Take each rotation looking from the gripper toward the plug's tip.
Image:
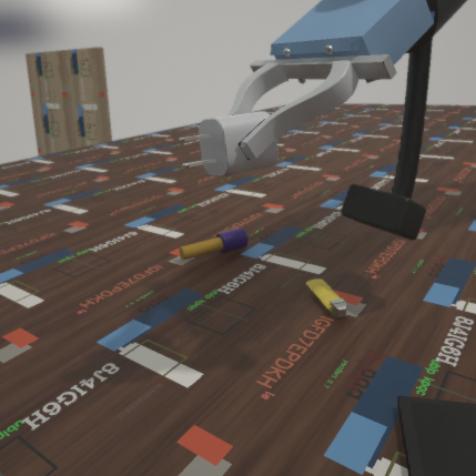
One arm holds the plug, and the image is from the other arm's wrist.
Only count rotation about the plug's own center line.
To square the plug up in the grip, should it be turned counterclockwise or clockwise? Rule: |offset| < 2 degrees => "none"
Counterclockwise
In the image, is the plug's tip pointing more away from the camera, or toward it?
Toward
